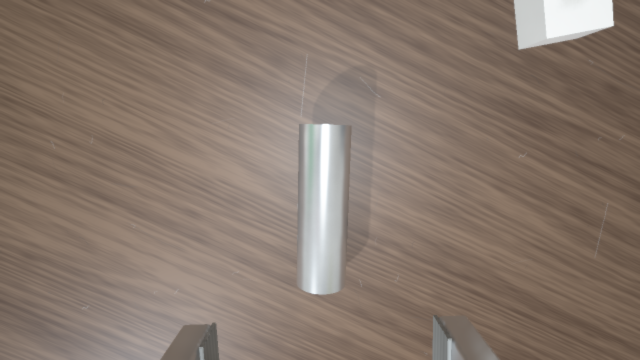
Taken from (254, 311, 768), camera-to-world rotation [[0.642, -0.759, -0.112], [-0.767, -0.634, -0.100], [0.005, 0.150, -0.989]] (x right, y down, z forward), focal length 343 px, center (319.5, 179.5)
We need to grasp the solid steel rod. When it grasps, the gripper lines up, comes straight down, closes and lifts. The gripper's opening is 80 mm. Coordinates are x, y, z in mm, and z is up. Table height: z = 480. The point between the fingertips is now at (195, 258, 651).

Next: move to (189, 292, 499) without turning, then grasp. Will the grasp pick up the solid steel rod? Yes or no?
No
